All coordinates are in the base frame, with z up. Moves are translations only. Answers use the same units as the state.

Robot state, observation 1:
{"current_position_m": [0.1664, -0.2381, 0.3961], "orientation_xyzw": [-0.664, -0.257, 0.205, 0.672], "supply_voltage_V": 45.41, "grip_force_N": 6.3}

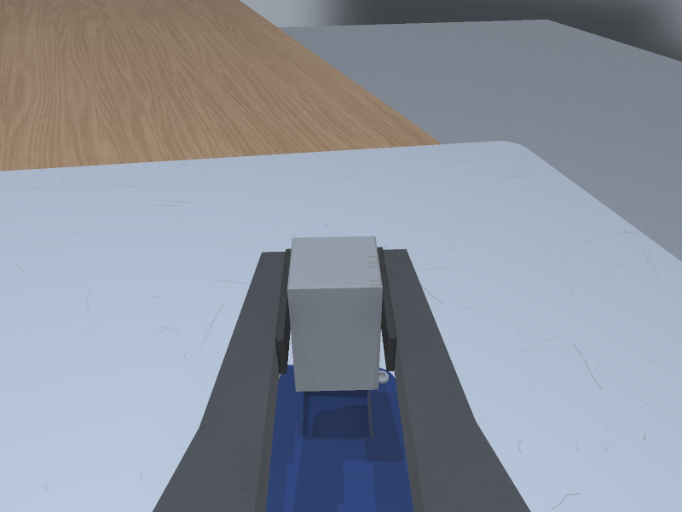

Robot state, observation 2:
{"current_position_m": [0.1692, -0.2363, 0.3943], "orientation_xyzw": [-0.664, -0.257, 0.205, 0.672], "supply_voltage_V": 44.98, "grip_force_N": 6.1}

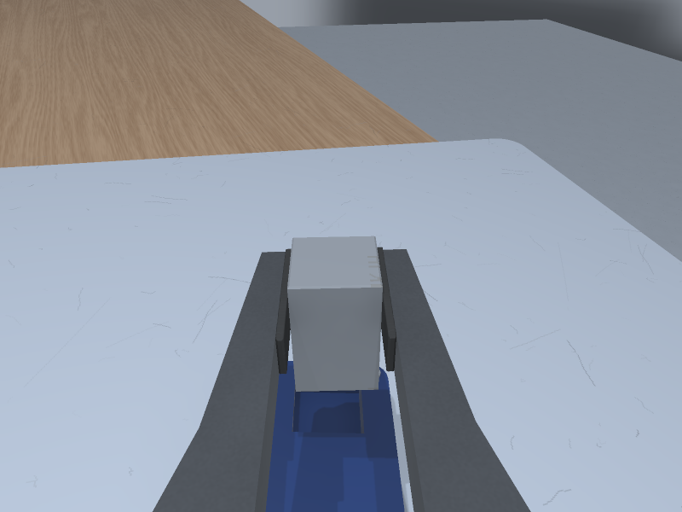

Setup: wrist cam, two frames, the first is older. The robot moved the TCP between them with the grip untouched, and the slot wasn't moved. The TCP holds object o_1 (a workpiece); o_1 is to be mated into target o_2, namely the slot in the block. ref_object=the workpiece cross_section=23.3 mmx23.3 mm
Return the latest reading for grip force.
6.1 N
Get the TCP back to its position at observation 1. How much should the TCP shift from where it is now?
[-0.0028, -0.0018, 0.0018]
